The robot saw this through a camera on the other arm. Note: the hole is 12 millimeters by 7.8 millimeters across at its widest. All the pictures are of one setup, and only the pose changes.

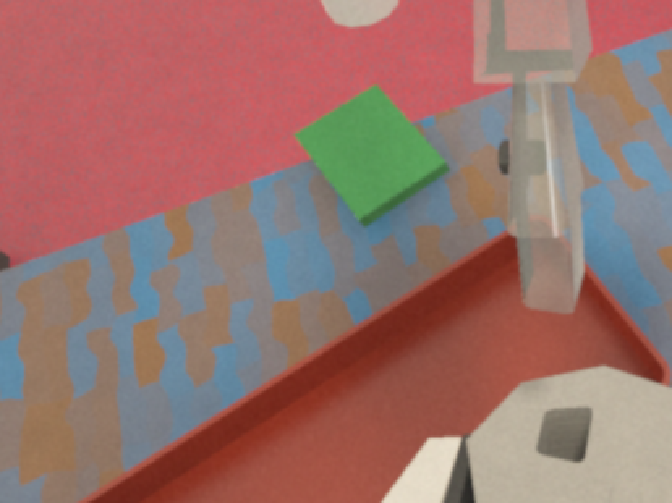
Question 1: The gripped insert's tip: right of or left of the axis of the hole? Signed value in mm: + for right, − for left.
0.0
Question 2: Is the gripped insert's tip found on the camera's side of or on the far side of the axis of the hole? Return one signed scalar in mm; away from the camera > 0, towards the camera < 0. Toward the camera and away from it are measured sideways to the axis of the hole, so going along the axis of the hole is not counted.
0.0
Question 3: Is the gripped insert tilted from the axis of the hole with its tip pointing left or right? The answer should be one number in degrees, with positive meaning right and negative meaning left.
0

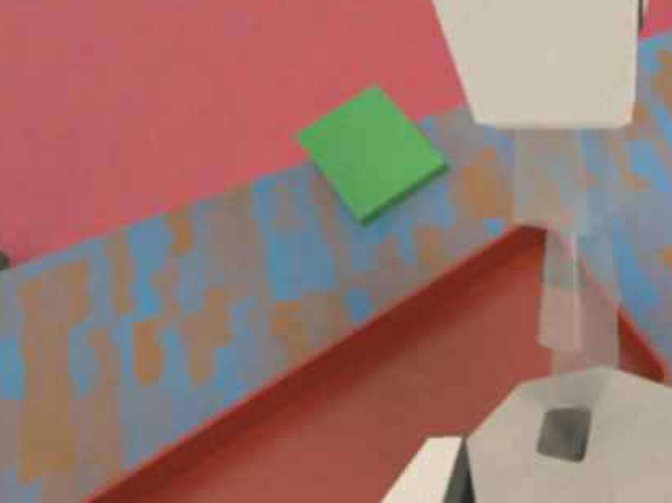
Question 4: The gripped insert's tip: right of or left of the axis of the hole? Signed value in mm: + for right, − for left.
3.7
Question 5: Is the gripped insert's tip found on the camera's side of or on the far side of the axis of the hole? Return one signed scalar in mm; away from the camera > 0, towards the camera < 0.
3.4
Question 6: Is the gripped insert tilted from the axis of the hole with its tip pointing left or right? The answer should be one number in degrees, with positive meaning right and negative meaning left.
0

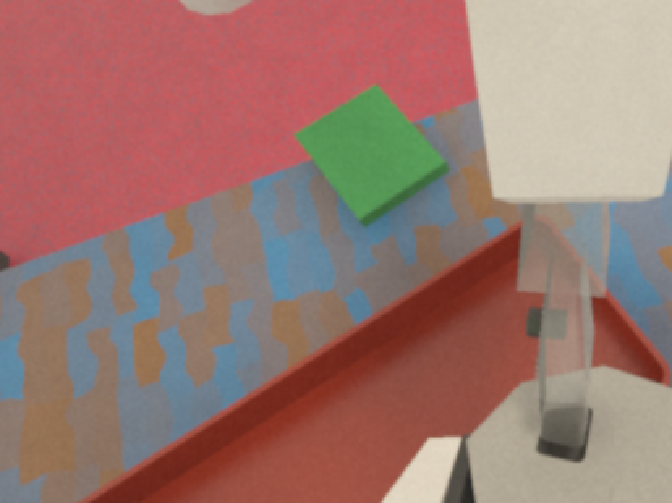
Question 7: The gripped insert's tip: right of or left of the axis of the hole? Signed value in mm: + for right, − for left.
0.1
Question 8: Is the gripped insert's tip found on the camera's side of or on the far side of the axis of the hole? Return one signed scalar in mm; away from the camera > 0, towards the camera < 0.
2.0
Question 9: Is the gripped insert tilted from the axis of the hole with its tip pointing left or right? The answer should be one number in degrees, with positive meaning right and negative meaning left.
-3

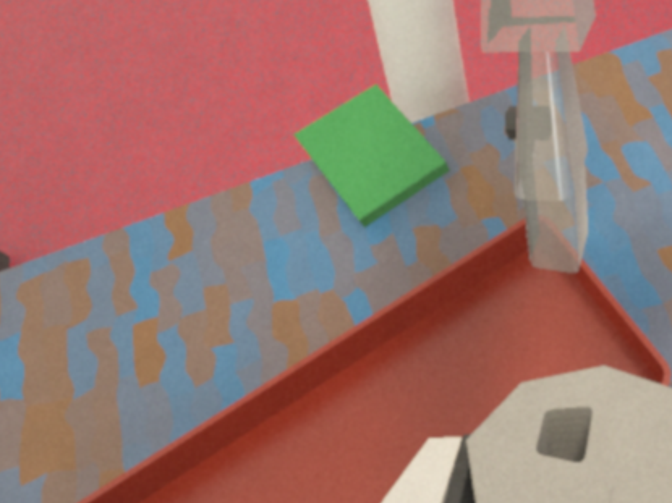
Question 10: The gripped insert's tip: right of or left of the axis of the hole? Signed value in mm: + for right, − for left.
1.2
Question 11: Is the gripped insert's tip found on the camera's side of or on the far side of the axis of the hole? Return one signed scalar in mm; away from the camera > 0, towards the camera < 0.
6.1
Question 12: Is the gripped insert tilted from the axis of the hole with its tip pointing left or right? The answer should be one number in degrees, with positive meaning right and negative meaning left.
1

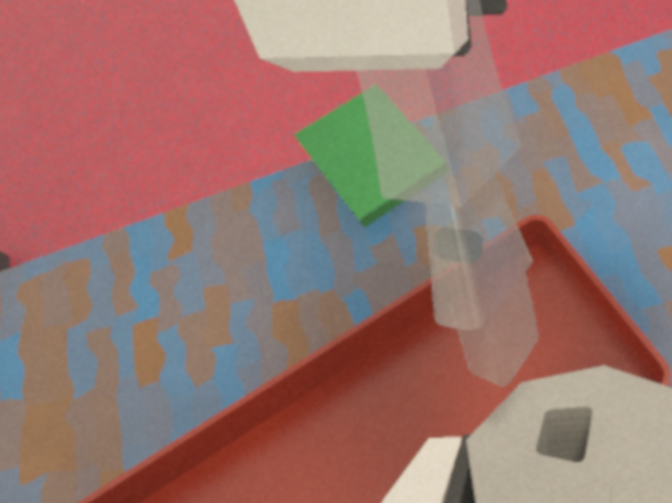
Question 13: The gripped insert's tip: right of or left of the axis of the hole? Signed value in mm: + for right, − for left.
-8.1
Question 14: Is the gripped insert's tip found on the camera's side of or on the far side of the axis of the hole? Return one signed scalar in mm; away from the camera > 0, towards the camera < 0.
2.0
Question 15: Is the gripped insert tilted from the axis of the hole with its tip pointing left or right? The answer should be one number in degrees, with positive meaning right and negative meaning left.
5

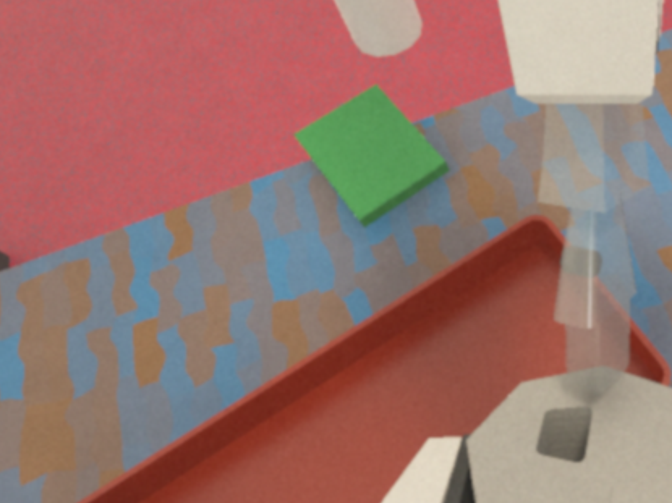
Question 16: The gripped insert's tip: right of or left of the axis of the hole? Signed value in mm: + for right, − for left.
5.7
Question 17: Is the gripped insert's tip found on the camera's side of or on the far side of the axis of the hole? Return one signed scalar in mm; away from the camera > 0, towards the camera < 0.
9.2
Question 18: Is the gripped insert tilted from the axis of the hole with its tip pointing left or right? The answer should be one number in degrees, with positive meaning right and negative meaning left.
-2

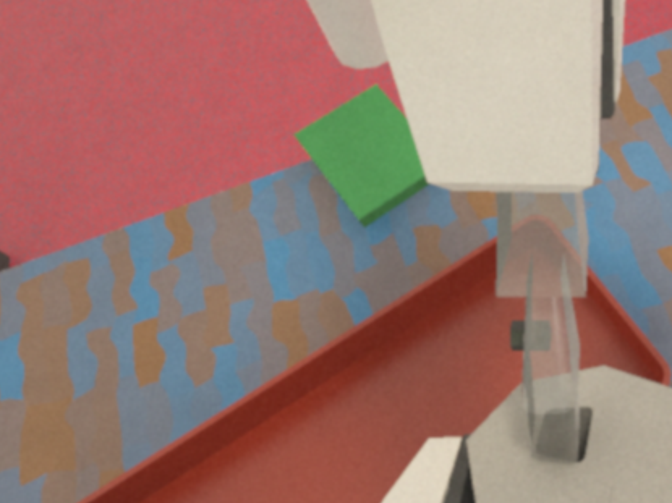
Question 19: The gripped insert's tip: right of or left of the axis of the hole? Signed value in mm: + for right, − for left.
-1.4
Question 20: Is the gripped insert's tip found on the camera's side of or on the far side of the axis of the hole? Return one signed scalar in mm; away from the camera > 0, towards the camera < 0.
-1.3
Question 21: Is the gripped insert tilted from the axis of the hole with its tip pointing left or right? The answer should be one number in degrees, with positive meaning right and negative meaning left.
-1

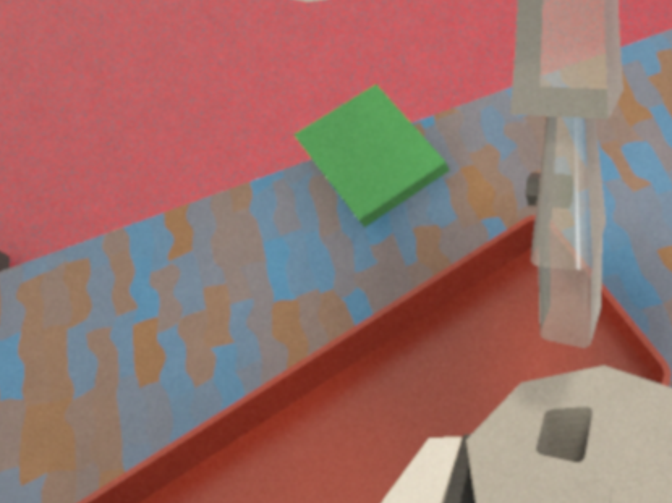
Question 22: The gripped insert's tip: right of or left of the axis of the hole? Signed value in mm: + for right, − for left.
2.0
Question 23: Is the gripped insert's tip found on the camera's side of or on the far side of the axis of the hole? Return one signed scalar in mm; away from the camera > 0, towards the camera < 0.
-1.9
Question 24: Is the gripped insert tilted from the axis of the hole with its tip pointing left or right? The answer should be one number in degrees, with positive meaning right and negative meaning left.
-3
